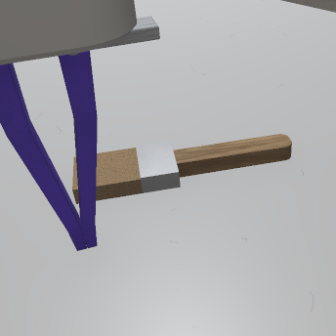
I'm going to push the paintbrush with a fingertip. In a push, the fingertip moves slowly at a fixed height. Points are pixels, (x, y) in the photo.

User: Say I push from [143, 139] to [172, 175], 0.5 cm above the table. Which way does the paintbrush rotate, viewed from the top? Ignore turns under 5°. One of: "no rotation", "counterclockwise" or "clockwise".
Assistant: counterclockwise
